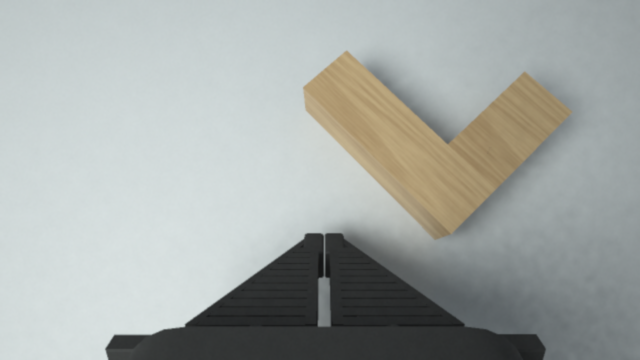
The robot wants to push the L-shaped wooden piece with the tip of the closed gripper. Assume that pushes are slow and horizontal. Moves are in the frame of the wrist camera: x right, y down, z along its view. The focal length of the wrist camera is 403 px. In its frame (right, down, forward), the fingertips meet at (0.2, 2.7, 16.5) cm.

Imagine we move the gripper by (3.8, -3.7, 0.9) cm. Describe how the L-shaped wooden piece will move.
It slides along with almost no turn.

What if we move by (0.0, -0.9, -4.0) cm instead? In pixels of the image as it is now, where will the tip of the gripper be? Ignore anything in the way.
(325, 235)

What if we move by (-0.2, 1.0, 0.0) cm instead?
(318, 270)

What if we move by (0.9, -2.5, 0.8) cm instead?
(343, 183)

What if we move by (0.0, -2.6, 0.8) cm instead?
(323, 181)
